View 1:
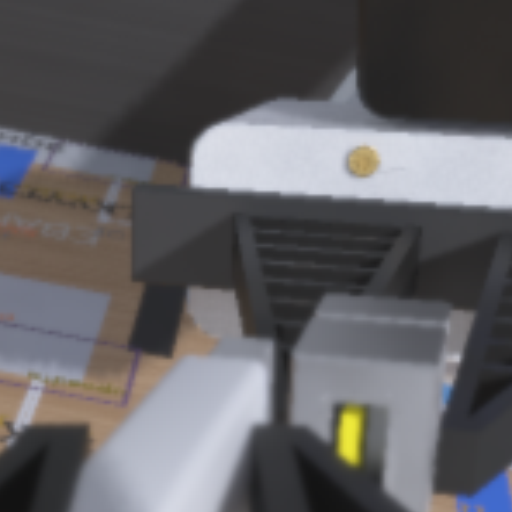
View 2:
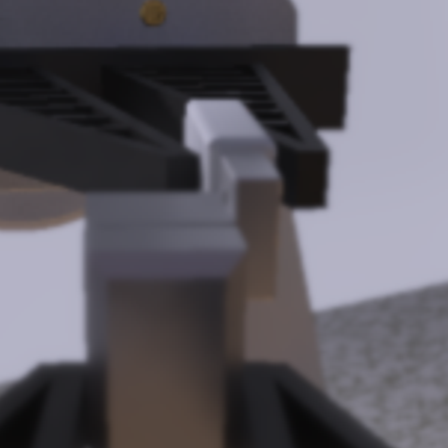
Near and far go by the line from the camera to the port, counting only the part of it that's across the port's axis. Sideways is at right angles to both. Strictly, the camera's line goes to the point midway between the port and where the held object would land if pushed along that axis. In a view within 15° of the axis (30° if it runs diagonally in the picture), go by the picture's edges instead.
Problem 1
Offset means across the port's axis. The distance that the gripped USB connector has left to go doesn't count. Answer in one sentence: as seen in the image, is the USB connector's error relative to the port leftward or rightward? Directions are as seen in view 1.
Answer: Its error is leftward.

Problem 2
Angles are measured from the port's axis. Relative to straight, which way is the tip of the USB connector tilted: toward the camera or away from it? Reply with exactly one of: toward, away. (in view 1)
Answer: away

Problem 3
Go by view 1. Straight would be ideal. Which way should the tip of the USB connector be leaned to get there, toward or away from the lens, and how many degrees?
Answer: Toward the lens, 2°

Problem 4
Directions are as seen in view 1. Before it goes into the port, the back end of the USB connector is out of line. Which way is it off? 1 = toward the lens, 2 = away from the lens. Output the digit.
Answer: 1

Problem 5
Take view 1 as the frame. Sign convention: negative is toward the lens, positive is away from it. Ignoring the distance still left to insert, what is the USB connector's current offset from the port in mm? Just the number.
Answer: -1.5

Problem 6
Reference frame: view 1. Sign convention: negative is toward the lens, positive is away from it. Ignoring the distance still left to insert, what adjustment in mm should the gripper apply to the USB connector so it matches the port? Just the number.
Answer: 1.5

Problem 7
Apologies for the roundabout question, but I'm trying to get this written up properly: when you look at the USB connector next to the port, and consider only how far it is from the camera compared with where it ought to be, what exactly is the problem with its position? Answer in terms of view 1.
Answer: It's too close to the camera
